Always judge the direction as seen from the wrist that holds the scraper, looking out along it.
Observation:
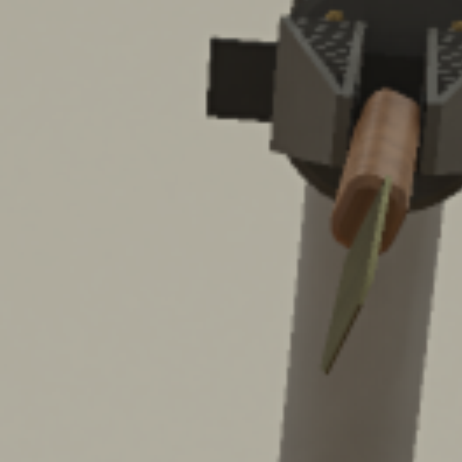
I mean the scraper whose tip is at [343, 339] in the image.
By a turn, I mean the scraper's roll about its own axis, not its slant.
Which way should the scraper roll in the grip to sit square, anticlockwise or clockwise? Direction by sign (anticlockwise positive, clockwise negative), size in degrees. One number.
-21
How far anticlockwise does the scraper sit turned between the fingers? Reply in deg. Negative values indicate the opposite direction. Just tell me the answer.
21
